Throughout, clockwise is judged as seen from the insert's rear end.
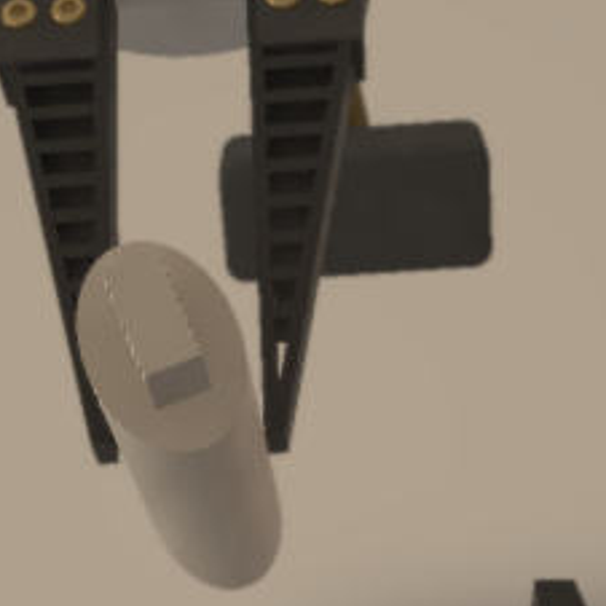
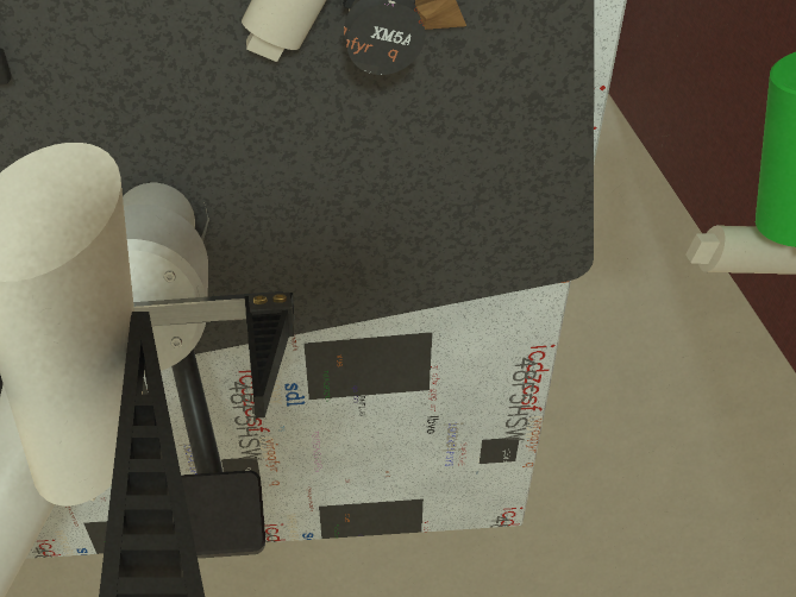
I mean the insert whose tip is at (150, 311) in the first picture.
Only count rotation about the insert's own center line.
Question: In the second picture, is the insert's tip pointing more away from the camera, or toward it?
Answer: Away

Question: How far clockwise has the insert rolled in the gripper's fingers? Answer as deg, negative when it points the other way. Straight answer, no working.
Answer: 20
